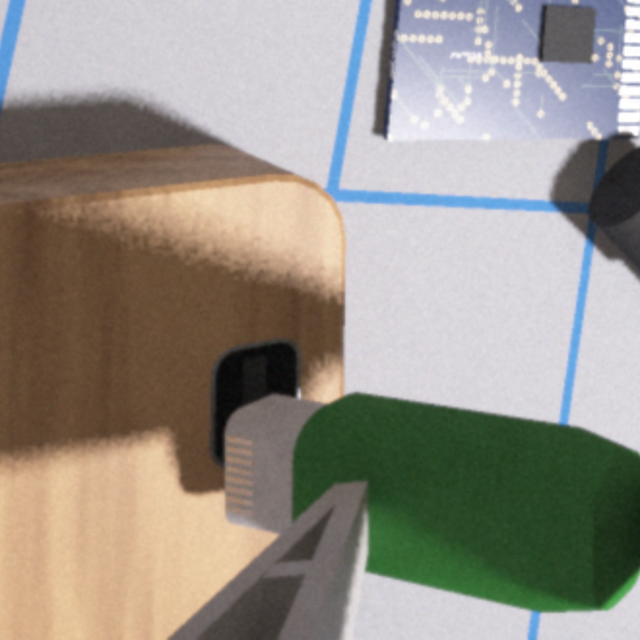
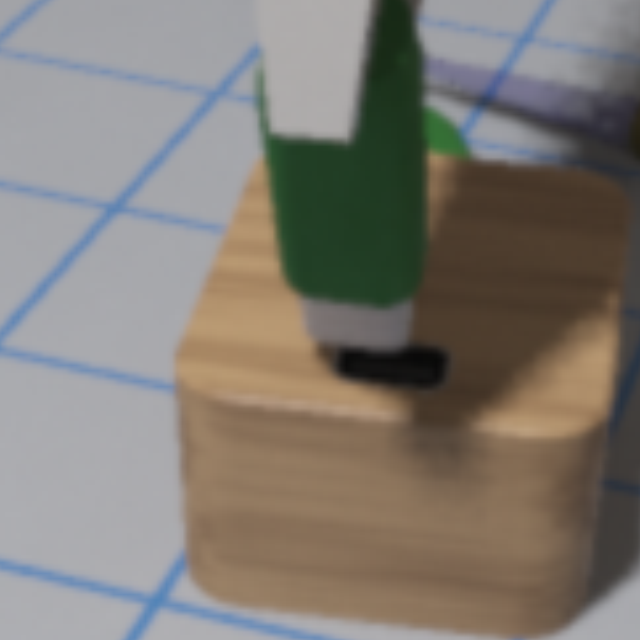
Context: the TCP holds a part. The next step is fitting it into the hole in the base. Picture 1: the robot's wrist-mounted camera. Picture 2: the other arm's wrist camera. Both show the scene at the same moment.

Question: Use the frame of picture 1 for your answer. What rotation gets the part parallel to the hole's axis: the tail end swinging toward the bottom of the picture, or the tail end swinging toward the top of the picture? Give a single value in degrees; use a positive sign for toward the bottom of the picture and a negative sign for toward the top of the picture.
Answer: 1

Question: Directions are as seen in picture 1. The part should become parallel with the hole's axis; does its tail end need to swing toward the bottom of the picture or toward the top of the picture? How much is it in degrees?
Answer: Down, 1 degree

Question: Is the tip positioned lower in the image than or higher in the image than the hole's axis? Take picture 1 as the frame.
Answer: Lower

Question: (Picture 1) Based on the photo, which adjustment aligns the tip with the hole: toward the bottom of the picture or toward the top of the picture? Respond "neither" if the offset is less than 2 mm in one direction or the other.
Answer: Up

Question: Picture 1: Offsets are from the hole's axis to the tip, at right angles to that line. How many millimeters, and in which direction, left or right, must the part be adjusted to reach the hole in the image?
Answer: 1.5 mm, right

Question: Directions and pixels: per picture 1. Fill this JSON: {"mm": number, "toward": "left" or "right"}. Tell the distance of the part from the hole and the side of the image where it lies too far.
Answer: {"mm": 1.5, "toward": "left"}

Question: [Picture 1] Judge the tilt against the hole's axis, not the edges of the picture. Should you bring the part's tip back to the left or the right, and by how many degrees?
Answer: The right, 29°

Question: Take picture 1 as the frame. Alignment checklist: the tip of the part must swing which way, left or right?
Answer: right

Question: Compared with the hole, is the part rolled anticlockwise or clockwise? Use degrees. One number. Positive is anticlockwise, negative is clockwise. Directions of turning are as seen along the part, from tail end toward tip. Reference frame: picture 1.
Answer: 0

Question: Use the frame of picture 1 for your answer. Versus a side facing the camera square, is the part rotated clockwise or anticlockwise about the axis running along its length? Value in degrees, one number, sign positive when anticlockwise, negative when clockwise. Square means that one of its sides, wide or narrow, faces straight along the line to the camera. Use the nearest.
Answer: 27
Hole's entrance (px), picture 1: (256,402)
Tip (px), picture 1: (253,457)
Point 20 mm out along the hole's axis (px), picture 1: (320,464)
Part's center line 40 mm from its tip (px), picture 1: (594,523)
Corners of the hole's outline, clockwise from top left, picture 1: (215,353), (297,338), (295,449), (213,469)
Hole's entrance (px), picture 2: (392,363)
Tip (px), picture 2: (358,313)
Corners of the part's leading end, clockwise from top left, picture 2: (311,274), (416,287), (406,353), (300,340)
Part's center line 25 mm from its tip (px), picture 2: (347,163)
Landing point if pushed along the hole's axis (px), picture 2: (357,351)
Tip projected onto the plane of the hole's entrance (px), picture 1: (241,443)

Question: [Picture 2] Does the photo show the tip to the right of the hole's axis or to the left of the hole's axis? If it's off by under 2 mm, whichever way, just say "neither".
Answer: Left

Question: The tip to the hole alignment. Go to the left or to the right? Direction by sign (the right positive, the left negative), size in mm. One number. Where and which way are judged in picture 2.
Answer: 3.7
